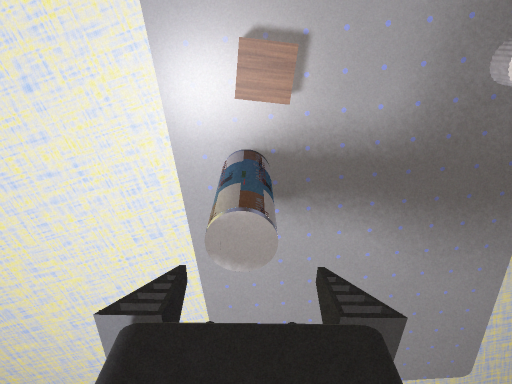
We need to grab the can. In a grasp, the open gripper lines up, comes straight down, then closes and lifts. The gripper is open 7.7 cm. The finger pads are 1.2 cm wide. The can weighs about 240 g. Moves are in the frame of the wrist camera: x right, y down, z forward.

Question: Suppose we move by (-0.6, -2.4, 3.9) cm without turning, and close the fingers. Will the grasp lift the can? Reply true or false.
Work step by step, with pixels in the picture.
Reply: Open fingertips: (190, 225) and (297, 226)
Their height above the table: 12.8 cm
Way in: clear.
The fingers overlap it by 0.6 cm from their tips.
Width at the pads: 5.1 cm
Once gripped, the pads press on it about 10° from head-on.
Weight: about 240 g
Center of mass: (244, 199), 1.1 cm horizontally from the middle of where it's gripped
The pads can hold that.
Answer: true
